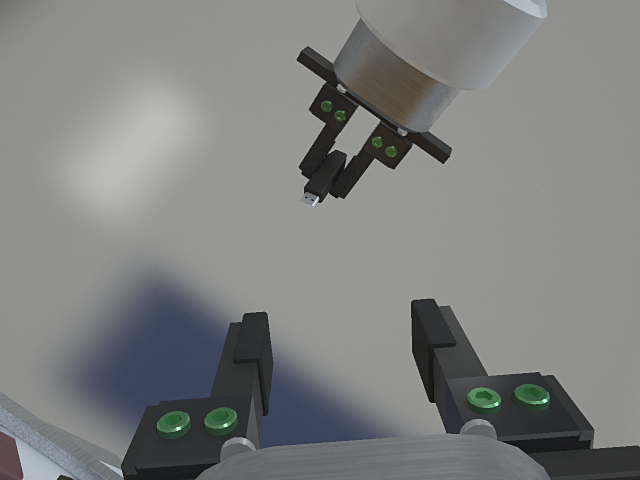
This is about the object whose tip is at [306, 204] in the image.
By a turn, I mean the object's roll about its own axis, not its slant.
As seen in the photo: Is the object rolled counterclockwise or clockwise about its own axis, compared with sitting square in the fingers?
Counterclockwise
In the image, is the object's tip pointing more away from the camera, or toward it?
Toward
